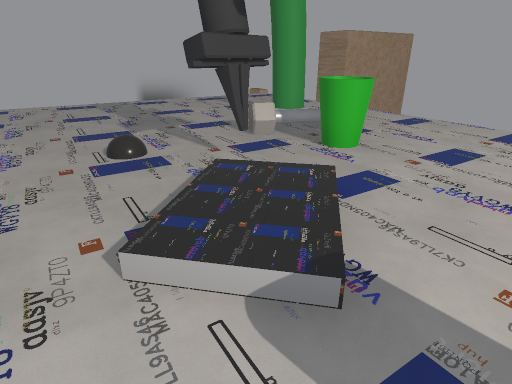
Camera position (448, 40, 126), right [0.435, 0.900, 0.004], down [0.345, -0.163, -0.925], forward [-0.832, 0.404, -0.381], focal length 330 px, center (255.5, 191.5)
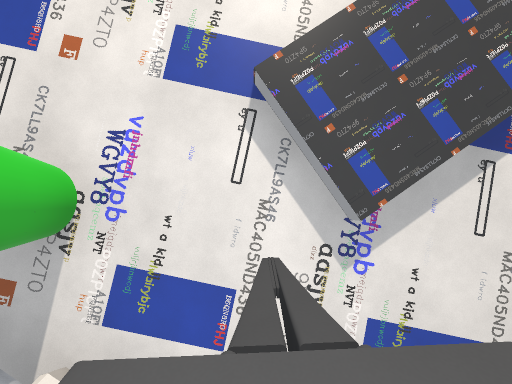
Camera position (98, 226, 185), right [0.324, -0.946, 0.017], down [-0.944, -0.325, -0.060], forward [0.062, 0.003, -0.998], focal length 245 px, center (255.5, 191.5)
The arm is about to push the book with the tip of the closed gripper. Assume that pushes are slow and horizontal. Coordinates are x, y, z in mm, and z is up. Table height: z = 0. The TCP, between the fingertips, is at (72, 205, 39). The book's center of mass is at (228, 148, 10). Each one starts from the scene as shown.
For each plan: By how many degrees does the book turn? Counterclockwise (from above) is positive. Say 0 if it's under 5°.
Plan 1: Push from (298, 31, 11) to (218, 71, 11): -22
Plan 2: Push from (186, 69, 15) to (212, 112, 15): 0
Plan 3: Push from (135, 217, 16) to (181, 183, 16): 0
